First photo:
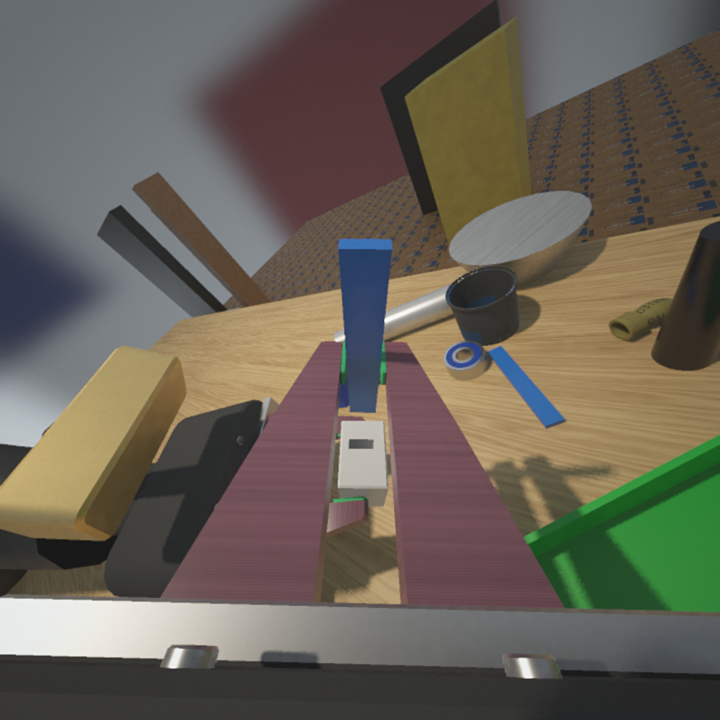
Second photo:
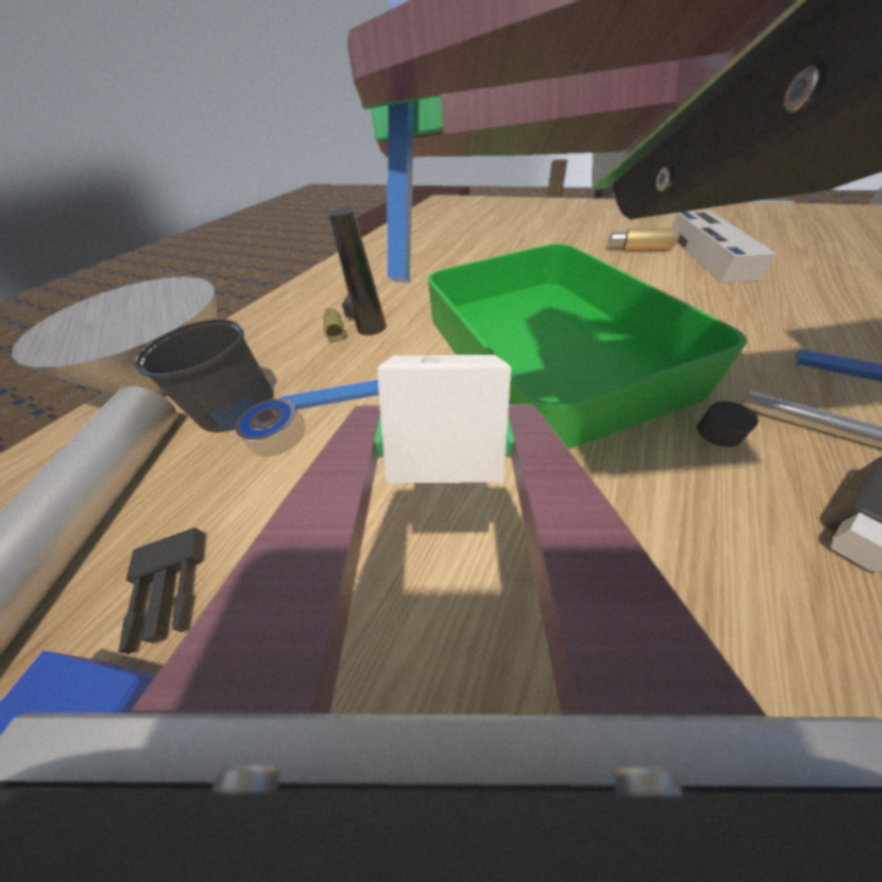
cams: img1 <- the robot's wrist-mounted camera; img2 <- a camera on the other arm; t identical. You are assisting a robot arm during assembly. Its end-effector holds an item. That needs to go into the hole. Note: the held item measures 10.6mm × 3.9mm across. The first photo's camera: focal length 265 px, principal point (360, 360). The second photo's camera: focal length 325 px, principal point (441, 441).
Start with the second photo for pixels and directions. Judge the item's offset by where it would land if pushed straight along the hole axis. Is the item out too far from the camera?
Yes

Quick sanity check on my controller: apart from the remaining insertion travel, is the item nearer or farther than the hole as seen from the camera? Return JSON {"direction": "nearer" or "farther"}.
{"direction": "farther"}

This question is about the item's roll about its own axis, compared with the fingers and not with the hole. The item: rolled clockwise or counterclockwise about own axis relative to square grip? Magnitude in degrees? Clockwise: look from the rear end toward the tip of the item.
0.0°

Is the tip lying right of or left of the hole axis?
Left

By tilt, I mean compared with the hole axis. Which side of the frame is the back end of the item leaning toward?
Right

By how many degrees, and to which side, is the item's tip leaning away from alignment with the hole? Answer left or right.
3.9 degrees, left

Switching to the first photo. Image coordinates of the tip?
(362, 408)

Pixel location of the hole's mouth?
(361, 444)

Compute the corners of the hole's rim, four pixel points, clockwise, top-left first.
(348, 439), (373, 439), (374, 449), (348, 448)

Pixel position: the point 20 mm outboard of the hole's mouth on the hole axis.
(361, 421)

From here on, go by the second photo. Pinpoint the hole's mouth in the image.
(431, 359)

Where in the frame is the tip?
(399, 280)

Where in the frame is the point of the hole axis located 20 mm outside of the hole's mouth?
(429, 270)

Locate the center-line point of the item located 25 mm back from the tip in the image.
(401, 145)

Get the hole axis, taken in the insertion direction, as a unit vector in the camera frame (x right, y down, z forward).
[0.01, 0.94, 0.35]

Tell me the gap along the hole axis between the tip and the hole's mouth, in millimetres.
18.1 mm

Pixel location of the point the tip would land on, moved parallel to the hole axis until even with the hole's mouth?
(403, 359)

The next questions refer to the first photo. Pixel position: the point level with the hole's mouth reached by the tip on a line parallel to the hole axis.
(362, 429)
